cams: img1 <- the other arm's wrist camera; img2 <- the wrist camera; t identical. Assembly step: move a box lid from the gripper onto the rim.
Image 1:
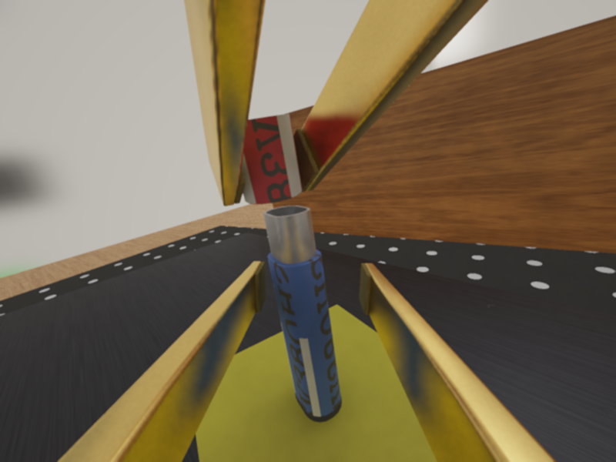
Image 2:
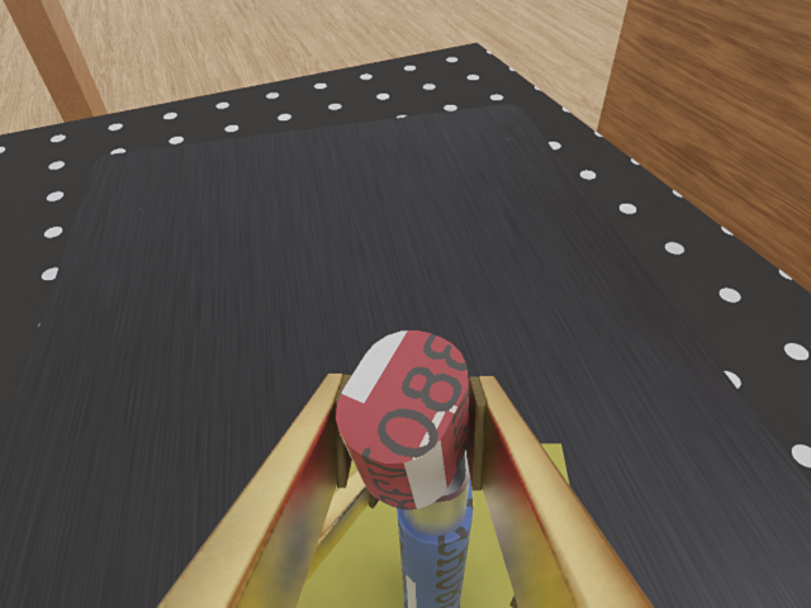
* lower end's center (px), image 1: (274, 192)
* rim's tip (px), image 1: (286, 210)
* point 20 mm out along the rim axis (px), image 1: (278, 166)
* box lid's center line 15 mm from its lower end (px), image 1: (266, 156)
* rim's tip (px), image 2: (435, 456)
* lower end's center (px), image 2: (415, 447)
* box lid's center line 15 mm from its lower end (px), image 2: (409, 421)
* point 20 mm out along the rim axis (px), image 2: (436, 414)
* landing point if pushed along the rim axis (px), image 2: (415, 466)
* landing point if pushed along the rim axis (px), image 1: (278, 214)
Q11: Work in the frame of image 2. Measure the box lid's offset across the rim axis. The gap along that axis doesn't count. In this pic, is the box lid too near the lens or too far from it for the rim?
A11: Too near
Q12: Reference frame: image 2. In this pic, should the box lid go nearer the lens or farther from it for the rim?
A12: Farther
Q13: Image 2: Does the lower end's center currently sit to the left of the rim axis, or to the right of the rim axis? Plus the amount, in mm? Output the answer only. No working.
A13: 5 mm left
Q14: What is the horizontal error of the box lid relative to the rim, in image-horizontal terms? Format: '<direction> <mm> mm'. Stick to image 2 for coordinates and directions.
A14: left 5 mm
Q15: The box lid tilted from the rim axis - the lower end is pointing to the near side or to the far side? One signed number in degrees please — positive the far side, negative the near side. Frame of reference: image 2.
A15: 7.1
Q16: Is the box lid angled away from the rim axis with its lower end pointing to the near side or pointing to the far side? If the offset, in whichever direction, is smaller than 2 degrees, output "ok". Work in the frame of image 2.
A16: far side
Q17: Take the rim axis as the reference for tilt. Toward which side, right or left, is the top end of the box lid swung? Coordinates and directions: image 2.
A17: left
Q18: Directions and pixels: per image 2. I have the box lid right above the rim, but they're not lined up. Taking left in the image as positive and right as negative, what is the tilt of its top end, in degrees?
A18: 4.4°
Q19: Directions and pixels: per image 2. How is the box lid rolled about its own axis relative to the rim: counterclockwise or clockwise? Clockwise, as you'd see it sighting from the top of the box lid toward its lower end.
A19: clockwise
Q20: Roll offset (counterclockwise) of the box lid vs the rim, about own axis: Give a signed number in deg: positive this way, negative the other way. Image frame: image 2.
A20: -26.9
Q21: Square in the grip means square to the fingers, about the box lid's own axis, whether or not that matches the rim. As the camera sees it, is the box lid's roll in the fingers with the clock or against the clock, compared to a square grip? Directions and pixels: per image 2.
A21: with the clock
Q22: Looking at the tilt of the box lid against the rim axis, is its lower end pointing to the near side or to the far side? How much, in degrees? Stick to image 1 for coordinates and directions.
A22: 8.2 degrees to the far side
